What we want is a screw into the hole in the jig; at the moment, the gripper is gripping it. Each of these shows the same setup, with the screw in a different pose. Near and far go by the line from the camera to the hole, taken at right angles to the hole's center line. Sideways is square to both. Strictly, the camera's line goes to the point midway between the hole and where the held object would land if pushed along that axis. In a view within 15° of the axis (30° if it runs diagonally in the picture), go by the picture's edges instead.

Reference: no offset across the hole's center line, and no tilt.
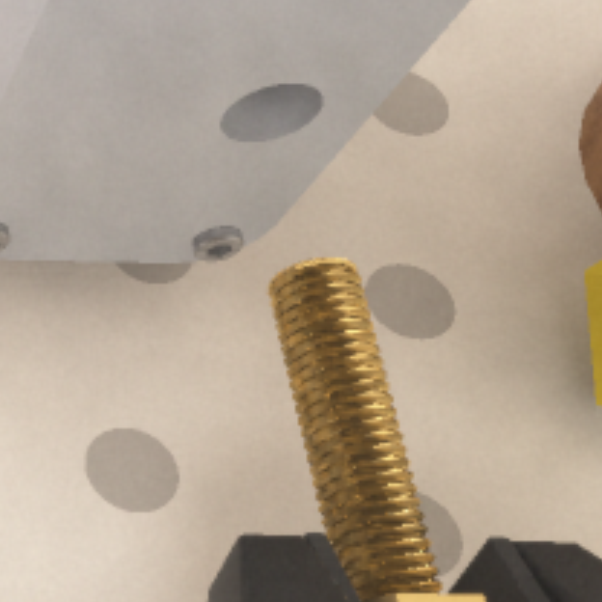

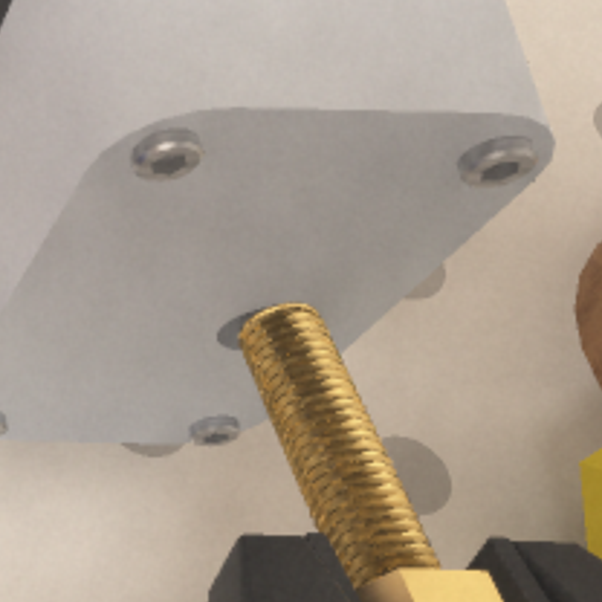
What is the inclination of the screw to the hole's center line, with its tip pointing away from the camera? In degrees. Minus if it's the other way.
13.7

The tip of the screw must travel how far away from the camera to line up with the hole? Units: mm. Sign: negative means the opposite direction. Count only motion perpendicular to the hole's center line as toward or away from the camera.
1.8
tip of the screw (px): (278, 328)

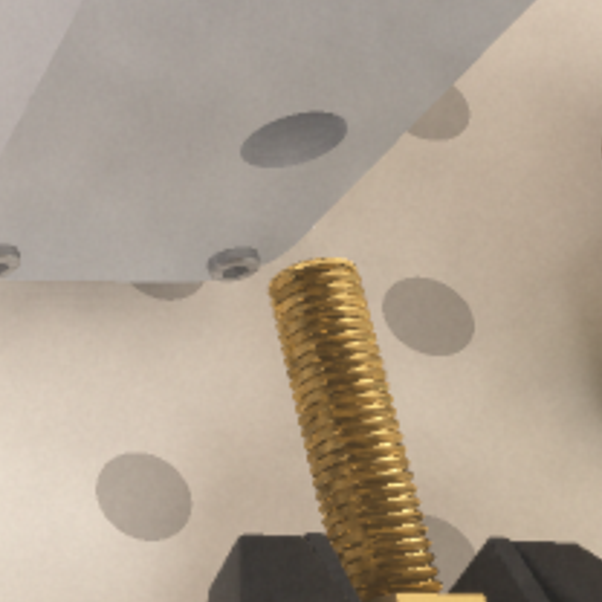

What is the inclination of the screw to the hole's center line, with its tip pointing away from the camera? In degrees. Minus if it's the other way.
2.1

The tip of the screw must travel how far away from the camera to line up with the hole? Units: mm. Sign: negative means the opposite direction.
-1.8
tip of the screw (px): (311, 277)

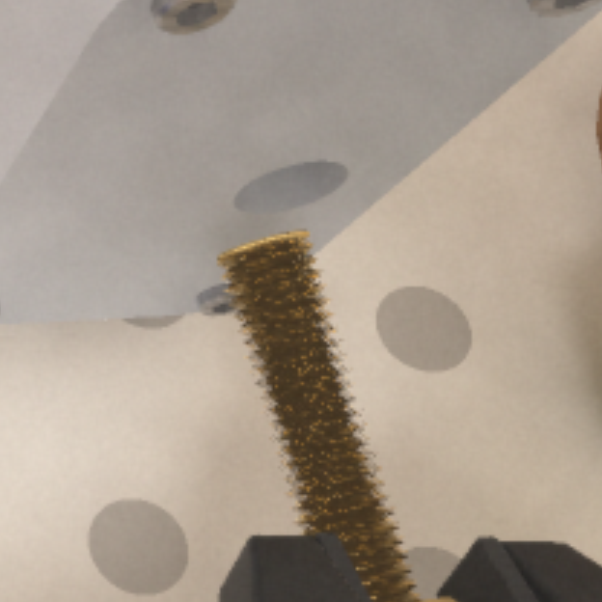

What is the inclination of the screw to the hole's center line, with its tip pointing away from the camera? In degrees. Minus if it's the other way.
-15.8

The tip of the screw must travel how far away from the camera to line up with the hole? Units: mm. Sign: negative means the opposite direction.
3.2
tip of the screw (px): (261, 243)

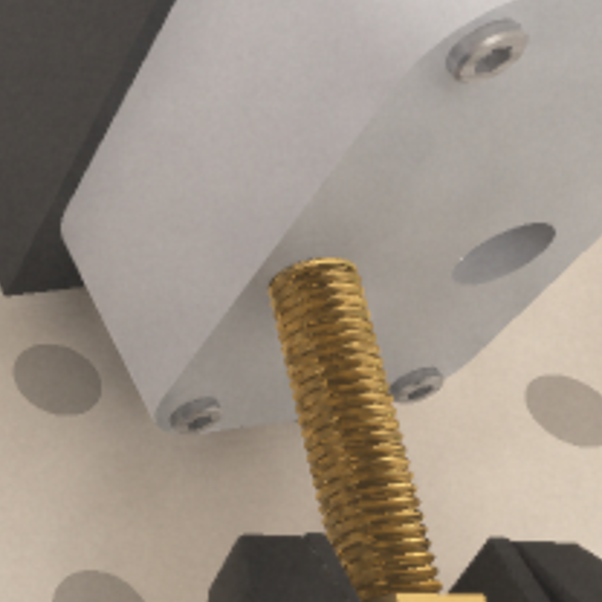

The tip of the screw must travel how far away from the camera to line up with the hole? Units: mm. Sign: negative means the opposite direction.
17.4
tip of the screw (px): (311, 277)
